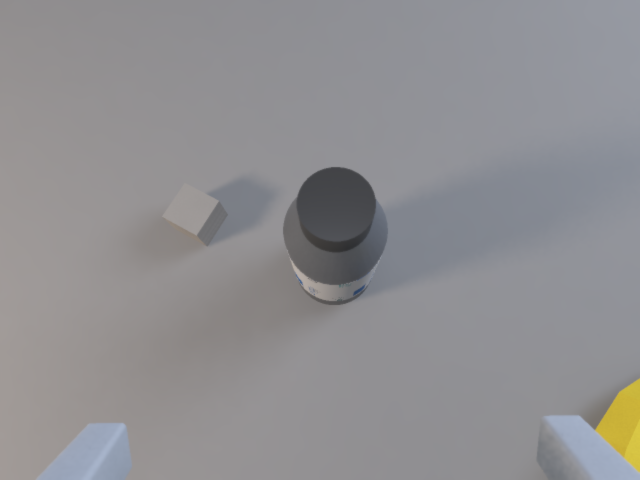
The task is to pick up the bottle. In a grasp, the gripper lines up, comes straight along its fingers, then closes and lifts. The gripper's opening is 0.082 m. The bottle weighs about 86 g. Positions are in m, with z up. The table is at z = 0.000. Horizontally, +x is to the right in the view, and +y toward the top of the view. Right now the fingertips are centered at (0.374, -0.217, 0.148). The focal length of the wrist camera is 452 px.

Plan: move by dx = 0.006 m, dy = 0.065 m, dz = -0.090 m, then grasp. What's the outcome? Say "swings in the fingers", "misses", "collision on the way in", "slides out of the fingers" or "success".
success

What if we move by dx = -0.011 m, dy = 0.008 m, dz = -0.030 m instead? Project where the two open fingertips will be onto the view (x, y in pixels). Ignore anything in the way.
(140, 396) and (444, 391)

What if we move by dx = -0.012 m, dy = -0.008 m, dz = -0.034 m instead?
(134, 459) and (440, 455)
